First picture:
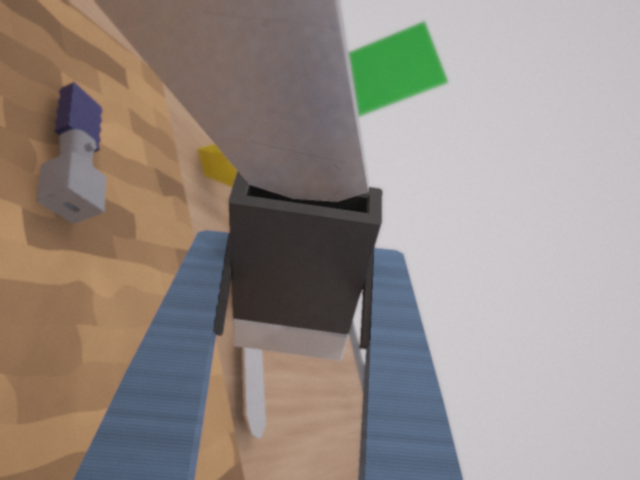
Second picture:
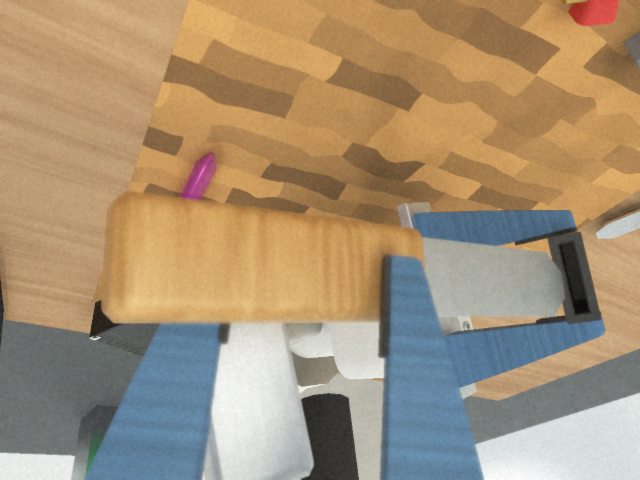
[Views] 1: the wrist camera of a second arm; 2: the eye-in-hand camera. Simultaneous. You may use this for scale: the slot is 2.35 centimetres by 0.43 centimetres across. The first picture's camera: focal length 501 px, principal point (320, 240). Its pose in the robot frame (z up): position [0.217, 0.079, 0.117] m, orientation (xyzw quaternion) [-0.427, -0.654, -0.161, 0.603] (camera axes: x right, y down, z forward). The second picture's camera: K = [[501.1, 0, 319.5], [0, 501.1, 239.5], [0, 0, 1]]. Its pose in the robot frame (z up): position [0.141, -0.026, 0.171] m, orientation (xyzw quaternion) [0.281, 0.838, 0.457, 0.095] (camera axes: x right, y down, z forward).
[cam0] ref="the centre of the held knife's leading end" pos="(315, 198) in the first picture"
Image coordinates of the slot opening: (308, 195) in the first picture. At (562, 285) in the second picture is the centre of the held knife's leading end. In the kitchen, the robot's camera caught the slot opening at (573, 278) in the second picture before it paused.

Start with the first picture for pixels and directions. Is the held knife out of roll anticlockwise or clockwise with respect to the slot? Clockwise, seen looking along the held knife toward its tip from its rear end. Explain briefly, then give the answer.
Across its tip, its midline runs from (293, 196) to (337, 199)
Matched to the slot, that would run from (293, 197) to (337, 199)
So it's rolled about 2° clockwise
Final answer: Clockwise

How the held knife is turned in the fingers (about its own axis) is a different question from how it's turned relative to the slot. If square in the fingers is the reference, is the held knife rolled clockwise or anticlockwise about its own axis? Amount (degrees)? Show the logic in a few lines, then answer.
Across its tip, its midline runs from (293, 196) to (337, 199)
Square in the fingers, that would run from (294, 192) to (336, 204)
So it's rolled about 13° anticlockwise
Final answer: 13 degrees anticlockwise

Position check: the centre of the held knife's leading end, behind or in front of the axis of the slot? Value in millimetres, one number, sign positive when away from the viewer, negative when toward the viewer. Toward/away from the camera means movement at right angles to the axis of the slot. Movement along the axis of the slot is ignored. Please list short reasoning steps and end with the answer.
Tip at (315, 198), slot at (308, 195)
Gap along the axis ≈ 3.1 mm
Pushed straight in, it lands at (313, 209)
Its miss has a component of 13.8 px toward the viewer
Scale that way ≈ 3.62 px/mm
Offset = 13.8 / 3.62 = 3.8 mm
Final answer: -3.8

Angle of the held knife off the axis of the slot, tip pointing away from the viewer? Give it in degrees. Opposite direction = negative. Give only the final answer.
30

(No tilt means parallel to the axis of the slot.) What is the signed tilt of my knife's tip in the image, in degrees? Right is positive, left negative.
12°

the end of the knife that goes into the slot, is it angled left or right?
right

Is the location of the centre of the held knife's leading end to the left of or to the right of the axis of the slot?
Right

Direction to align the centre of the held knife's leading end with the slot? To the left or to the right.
Left
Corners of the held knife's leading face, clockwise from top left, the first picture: (293, 194), (337, 197), (337, 201), (293, 198)
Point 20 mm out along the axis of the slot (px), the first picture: (319, 107)
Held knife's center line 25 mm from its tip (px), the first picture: (287, 142)
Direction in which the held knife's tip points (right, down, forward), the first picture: [0.15, 0.23, 0.96]
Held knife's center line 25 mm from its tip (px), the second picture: (513, 282)
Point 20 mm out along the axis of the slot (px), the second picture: (574, 283)
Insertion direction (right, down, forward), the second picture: [0.45, -0.01, 0.89]
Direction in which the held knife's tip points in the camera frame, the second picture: [0.84, 0.09, 0.53]
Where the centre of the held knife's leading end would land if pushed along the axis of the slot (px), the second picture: (562, 284)
